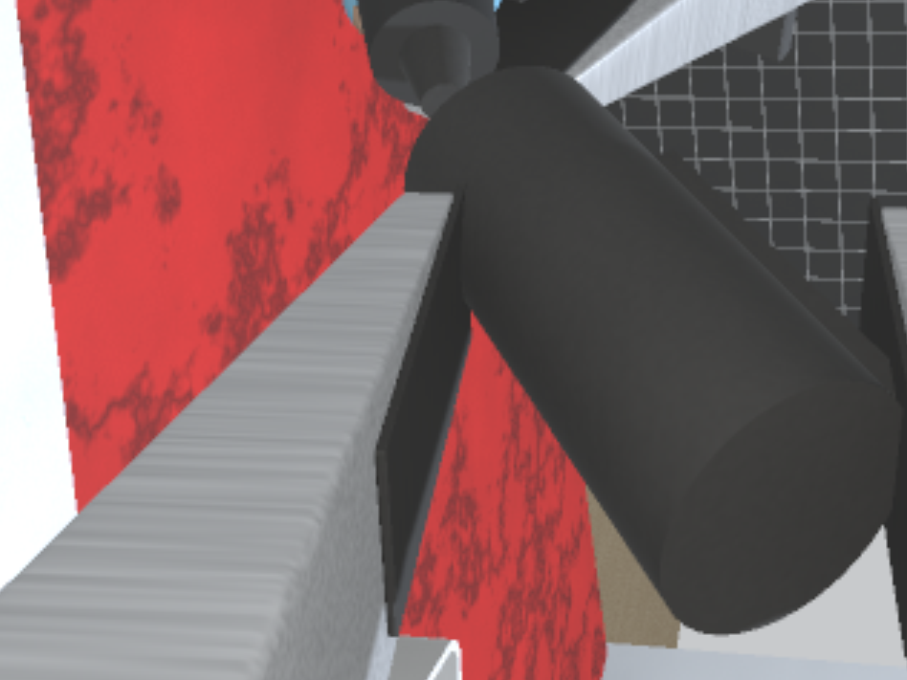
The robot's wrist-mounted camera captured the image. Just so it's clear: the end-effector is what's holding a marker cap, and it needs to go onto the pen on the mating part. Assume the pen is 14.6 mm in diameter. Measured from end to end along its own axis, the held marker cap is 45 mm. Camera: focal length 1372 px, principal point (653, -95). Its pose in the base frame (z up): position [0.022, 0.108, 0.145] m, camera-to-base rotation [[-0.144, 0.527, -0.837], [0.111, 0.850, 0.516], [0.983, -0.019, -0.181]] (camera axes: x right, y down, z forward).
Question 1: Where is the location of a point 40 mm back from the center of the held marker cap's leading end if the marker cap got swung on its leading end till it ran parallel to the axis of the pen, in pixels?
(593, 556)

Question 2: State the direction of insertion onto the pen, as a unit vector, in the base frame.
[-0.93, 0.00, -0.37]

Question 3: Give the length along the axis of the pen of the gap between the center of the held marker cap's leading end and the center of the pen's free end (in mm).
12 mm

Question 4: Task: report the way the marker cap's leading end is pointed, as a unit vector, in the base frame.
[-0.78, 0.06, -0.62]

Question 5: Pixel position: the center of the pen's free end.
(443, 102)

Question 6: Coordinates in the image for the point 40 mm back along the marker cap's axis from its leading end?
(751, 462)

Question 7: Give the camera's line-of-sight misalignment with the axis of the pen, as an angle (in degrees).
37.5°

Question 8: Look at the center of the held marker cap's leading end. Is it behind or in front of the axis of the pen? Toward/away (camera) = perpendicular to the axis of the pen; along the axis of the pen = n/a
In front

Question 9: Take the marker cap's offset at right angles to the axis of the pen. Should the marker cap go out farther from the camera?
Yes

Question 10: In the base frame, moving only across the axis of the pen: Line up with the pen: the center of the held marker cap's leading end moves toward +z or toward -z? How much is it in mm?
-z, 4 mm

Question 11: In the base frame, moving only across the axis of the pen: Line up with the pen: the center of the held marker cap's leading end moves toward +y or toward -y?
+y

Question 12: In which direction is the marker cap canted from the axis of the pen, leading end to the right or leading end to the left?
Left

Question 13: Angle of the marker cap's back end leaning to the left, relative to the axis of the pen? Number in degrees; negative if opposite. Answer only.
-16.5

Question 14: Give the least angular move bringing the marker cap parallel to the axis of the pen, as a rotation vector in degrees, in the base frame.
[-1, 17, 3]

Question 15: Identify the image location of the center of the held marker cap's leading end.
(505, 161)

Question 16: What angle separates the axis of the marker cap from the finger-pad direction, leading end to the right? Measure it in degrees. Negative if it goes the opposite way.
-31.6

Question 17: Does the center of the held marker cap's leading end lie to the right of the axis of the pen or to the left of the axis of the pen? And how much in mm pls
Right, 5 mm

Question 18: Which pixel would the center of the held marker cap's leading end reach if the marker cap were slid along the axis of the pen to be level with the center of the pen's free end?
(487, 81)

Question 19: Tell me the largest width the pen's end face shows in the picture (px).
46 px

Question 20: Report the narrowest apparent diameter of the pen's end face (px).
36 px

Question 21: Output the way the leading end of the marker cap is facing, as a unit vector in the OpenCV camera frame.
[-0.49, -0.35, 0.80]

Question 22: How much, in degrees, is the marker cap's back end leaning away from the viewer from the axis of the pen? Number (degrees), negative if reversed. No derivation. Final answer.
-4.1

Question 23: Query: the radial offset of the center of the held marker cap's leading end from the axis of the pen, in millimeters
5 mm
